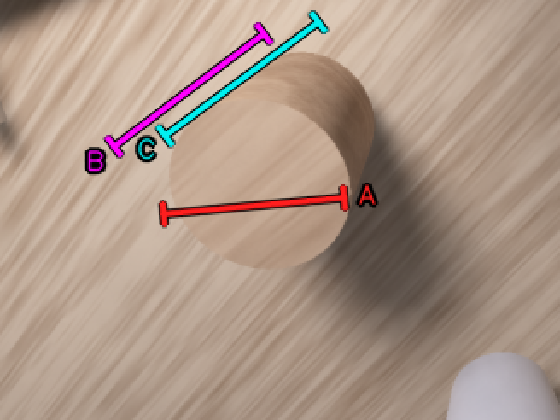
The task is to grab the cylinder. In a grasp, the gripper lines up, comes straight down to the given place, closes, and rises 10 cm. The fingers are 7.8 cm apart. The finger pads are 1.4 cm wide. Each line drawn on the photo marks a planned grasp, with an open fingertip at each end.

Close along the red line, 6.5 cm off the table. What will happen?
A finger hits the cylinder on the way in.
